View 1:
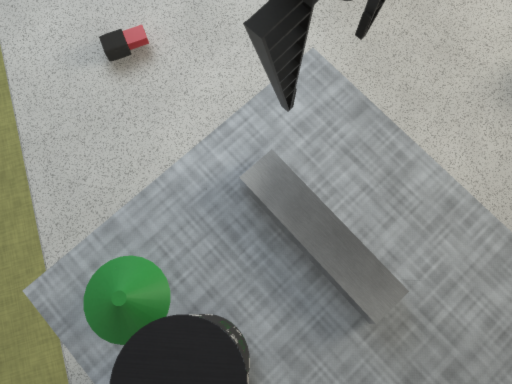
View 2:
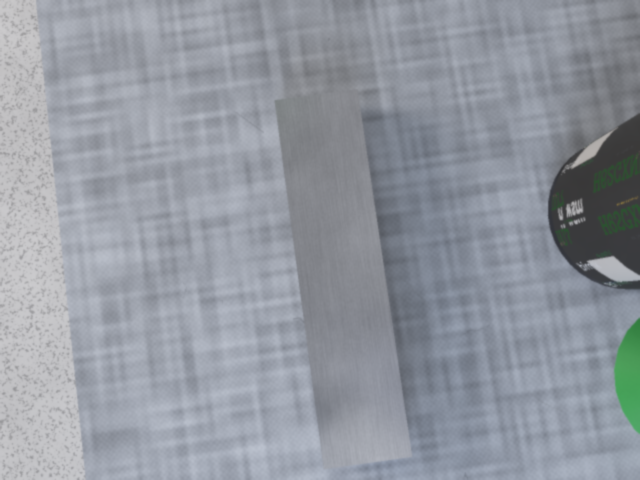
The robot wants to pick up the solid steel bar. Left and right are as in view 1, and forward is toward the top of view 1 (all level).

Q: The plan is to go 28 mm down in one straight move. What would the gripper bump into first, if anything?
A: Nothing
